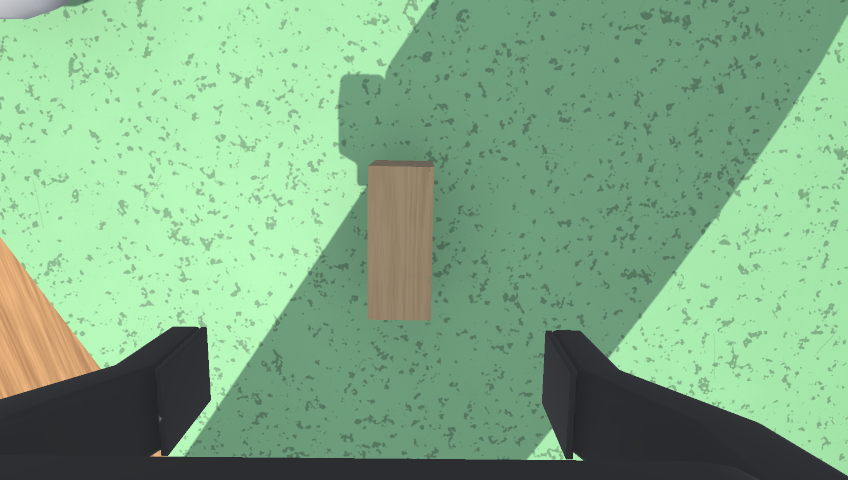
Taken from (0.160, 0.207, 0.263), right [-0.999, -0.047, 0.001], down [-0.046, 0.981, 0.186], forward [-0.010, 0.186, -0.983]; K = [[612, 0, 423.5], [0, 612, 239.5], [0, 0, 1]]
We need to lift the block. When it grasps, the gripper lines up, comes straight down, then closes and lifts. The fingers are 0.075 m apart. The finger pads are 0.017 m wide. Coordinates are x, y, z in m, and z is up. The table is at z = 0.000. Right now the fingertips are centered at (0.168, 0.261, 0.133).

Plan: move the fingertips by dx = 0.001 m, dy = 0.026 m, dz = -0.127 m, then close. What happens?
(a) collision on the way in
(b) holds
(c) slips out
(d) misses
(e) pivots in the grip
b

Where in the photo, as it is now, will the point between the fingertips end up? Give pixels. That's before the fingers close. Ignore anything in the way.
(395, 308)

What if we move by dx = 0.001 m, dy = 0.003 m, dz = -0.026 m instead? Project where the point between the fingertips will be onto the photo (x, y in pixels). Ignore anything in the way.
(378, 338)

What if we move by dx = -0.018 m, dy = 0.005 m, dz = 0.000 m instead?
(455, 391)
